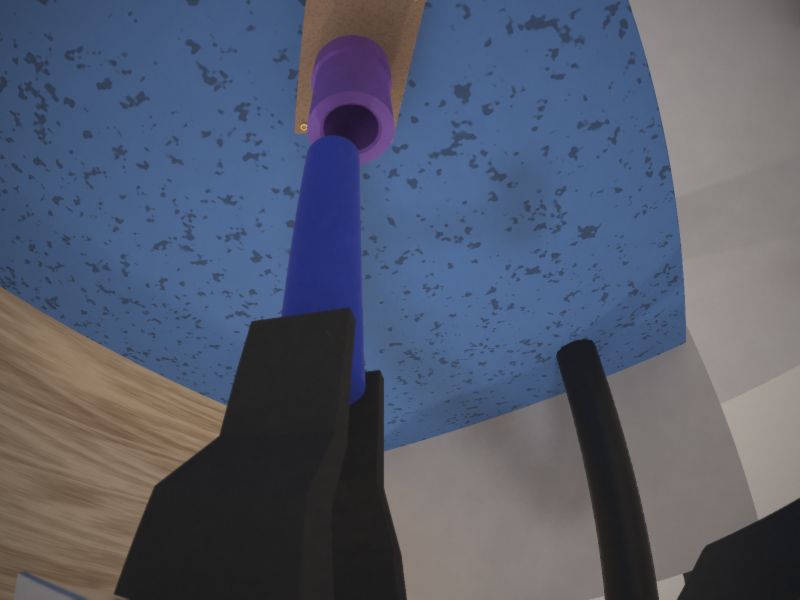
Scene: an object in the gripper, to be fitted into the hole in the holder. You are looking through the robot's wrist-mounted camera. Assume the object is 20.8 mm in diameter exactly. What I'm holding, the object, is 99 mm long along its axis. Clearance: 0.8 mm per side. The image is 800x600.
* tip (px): (332, 159)
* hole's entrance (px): (350, 130)
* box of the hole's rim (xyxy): [322, 105, 378, 153]
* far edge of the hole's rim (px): (349, 153)
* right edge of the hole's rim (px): (378, 131)
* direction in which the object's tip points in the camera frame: [-0.08, -0.75, 0.66]
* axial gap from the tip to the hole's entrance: 13.0 mm
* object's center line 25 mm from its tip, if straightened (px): (330, 199)
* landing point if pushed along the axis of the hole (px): (333, 141)

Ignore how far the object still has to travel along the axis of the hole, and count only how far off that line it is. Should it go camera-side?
Yes.

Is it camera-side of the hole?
No.

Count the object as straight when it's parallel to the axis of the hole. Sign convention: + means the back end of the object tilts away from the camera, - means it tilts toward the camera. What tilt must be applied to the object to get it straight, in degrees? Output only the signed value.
+4
